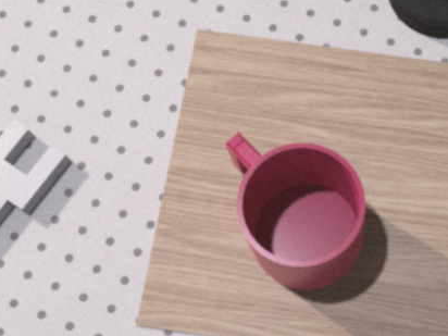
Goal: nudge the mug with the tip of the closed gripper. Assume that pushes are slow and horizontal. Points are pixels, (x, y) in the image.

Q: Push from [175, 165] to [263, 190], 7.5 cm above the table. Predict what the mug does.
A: It slides along with almost no turn.
